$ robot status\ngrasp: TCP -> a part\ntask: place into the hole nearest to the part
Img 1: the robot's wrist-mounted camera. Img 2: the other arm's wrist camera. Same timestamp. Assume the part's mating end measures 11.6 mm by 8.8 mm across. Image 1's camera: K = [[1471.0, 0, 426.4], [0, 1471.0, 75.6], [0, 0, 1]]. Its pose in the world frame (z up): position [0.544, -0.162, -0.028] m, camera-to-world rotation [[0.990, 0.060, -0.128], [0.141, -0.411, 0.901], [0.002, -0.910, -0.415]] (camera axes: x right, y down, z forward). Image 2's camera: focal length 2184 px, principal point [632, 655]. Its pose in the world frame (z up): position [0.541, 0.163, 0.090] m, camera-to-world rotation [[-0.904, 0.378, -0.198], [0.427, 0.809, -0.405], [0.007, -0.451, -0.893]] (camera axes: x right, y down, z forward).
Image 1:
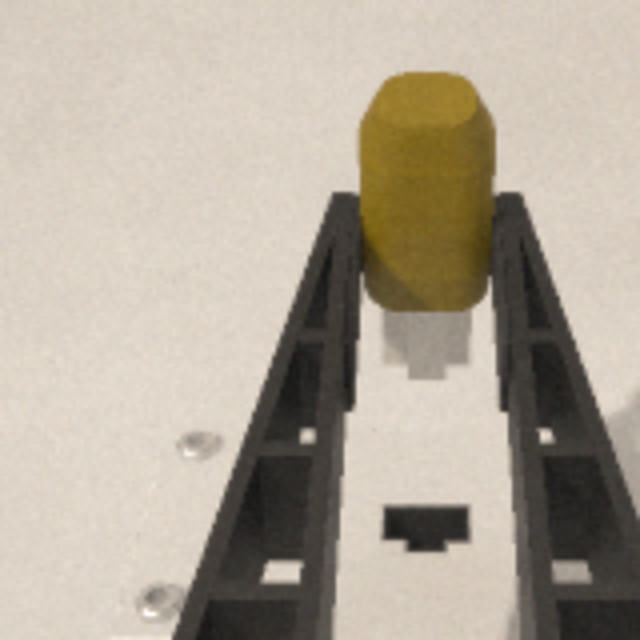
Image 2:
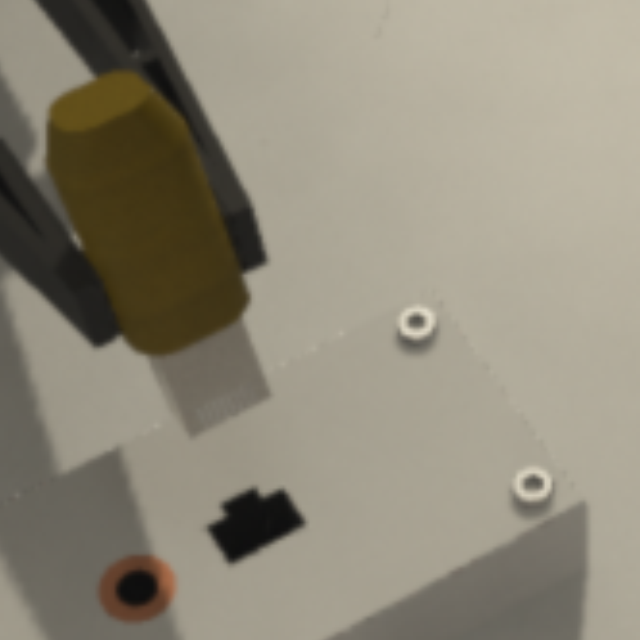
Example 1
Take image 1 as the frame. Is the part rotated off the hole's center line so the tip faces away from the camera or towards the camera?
Away
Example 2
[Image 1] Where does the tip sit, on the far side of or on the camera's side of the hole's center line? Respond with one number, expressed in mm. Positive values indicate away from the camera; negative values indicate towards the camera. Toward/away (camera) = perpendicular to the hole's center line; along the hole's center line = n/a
0
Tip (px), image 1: [426, 348]
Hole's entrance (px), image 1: [426, 523]
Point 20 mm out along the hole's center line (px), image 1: [426, 409]
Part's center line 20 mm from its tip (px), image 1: [426, 250]
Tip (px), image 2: [221, 405]
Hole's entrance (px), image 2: [256, 526]
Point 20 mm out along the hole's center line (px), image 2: [234, 449]
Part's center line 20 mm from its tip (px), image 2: [172, 283]
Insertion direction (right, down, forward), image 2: [-0.01, 0.45, 0.89]
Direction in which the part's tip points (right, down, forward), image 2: [0.16, 0.65, 0.74]
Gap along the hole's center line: 30 mm
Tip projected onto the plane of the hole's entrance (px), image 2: [256, 525]
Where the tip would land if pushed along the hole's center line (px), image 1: [426, 523]
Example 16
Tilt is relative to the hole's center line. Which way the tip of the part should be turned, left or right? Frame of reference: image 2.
It should be turned to the left.
